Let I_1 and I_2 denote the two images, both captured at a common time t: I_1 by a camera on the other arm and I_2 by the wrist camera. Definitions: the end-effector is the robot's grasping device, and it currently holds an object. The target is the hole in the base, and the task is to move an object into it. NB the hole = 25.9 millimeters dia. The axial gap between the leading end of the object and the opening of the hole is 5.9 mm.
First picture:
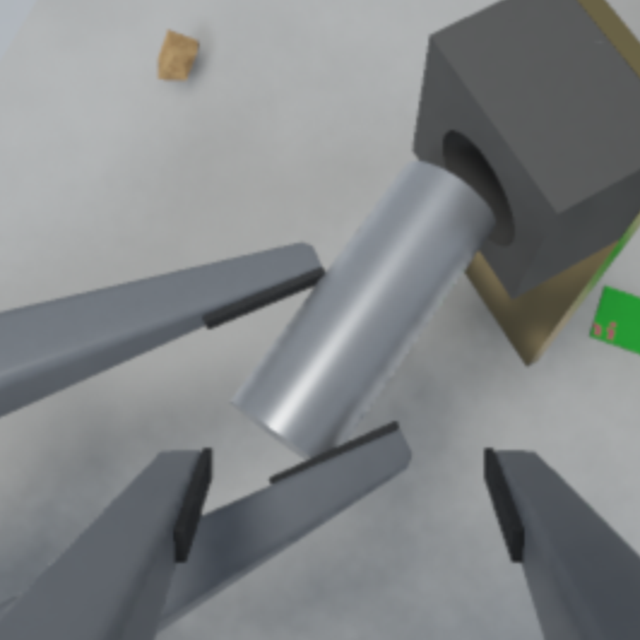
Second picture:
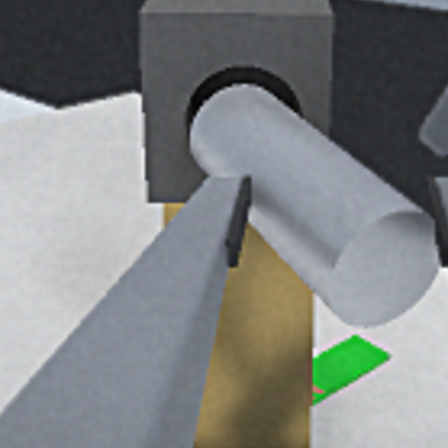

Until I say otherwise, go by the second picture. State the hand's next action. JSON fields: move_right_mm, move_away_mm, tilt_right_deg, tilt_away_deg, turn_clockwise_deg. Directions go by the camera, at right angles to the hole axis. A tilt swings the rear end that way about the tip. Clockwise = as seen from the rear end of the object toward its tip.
{"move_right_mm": 1.3, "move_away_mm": -0.1, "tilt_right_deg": -25, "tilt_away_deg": -2, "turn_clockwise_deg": 0}
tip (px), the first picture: (448, 197)
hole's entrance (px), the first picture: (477, 189)
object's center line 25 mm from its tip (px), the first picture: (377, 296)
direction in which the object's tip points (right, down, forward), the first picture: [0.57, -0.78, 0.26]
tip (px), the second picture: (237, 132)
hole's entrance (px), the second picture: (244, 122)
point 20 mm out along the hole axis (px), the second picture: (242, 158)
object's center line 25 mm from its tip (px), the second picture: (291, 183)
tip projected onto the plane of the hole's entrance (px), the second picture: (238, 122)
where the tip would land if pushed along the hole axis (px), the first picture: (473, 184)

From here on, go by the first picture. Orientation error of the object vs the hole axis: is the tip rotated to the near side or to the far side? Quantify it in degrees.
far side, 6°

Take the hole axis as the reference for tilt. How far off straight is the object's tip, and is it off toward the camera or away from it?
6°, away from the camera

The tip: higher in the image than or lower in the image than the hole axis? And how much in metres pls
higher, 0.0013 m

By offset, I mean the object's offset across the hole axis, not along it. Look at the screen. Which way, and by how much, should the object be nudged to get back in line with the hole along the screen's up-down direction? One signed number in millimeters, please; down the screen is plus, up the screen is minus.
+1.3 mm
